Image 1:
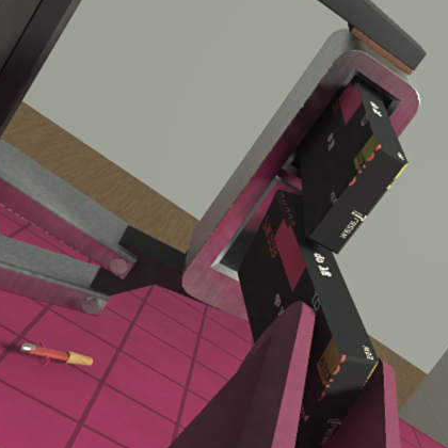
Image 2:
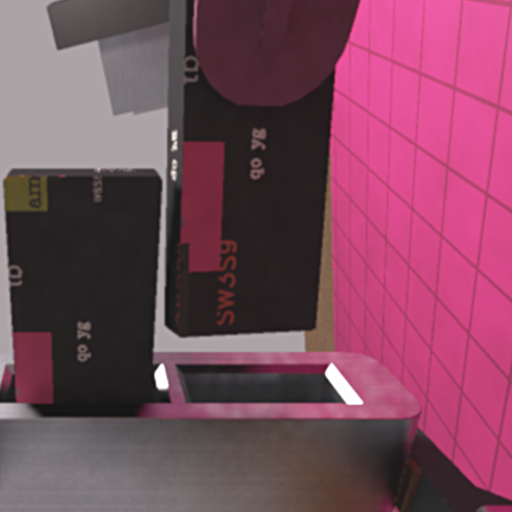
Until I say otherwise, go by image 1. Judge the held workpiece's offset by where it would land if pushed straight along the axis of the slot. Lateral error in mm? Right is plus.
1 mm
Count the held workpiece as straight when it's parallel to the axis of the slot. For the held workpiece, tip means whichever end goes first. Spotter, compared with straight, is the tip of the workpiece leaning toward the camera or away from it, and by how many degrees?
Toward the camera, 6°
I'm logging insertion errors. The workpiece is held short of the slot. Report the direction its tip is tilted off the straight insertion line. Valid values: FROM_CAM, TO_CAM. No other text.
TO_CAM
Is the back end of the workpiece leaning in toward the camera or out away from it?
away
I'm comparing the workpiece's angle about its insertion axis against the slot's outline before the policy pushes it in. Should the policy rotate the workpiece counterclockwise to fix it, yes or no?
No.
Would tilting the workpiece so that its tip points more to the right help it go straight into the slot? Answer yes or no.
yes
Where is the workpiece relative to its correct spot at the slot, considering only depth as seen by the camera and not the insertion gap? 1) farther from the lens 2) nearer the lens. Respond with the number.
2
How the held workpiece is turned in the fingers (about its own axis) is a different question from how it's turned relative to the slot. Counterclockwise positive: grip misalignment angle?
+15°
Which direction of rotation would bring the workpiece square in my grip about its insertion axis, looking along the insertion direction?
Clockwise
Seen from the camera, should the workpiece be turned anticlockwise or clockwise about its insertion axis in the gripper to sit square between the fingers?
Clockwise
